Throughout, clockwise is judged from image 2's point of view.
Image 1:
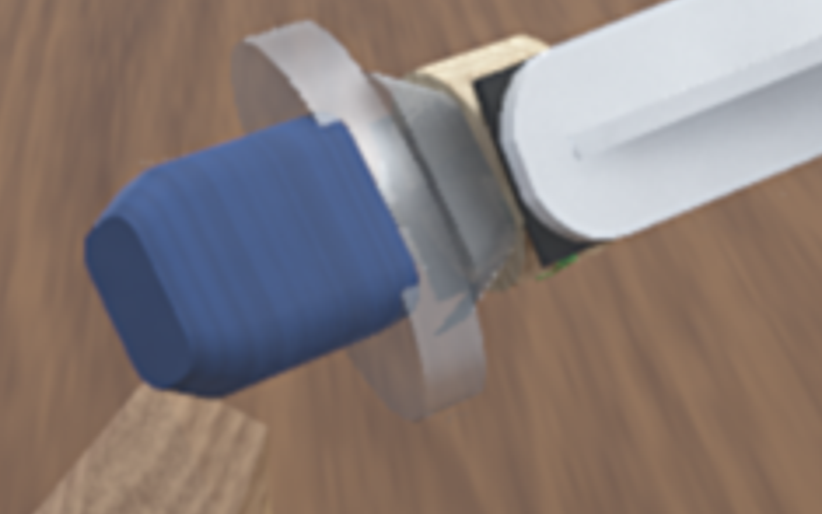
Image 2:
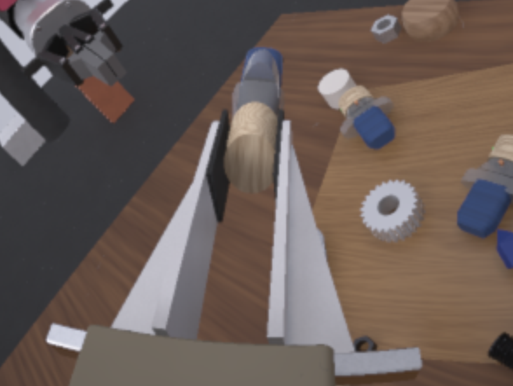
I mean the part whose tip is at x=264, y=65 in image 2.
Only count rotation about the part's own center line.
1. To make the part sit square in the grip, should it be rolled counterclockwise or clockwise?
counterclockwise
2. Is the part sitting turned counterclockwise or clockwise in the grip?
clockwise
